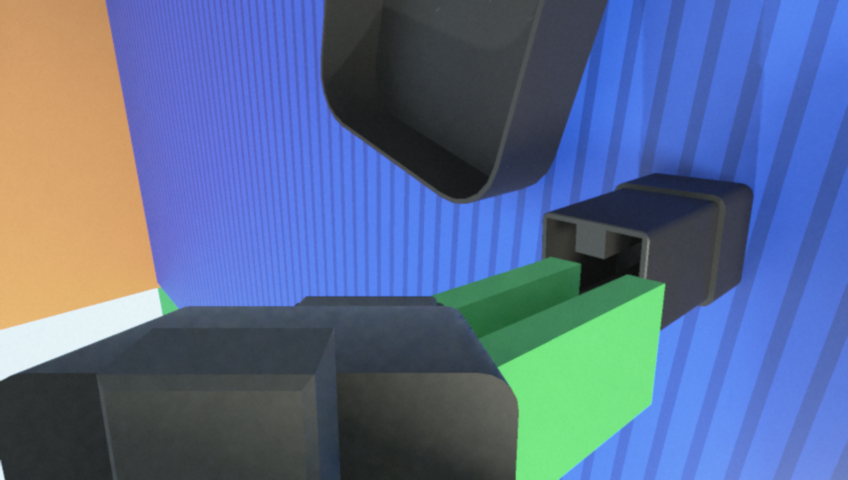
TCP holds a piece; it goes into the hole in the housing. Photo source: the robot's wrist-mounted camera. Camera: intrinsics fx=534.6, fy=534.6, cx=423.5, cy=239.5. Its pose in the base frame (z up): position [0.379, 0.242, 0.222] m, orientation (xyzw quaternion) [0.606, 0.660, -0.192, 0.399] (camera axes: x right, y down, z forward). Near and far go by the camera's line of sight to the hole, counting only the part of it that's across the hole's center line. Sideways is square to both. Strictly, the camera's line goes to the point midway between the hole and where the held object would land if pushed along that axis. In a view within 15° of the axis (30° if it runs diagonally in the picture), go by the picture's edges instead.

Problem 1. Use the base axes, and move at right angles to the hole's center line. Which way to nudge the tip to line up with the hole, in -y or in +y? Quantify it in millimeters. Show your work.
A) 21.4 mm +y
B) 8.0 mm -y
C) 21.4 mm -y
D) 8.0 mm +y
Move down in the image ≈ -14.0 mm, along [0.77, 0.63, 0.00]
Move away from the camera ≈ 16.4 mm, along [0.63, -0.77, 0.00]
y: -14.0 × 0.63 + 16.4 × -0.77 = -21.4 mm
Answer: C
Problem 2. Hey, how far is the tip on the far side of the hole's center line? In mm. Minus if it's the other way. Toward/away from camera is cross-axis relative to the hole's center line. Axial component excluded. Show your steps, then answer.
Tip at (598, 326), hole at (588, 277)
Gap along the axis ≈ 28.0 mm
Pushed straight in, it lands at (650, 296)
Its miss has a component of 43.2 px towards the camera
Scale that way ≈ 2.63 px/mm
Offset = 43.2 / 2.63 = 16.4 mm
Answer: -16.4
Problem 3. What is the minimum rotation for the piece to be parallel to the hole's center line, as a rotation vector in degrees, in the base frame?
[3, 5, 0]
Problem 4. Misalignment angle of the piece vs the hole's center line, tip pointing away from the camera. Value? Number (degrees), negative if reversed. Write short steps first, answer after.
If it were straight, the piece would be seen about 40° from end-on
It's seen about 35° from end-on
Its back end leans 40 - 35 = 5° towards the camera, so its tip points away from the camera
Answer: 5
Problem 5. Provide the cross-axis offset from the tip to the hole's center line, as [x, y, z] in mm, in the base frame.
[-0.4, -21.6, 0.0]
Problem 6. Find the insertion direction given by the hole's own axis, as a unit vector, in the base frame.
[0.00, 0.00, -1.00]
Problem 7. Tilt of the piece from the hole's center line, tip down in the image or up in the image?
Down
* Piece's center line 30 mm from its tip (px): (532, 361)
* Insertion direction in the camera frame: [0.76, -0.23, 0.61]
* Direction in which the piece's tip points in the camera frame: [0.73, -0.16, 0.66]
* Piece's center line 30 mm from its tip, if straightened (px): (527, 368)
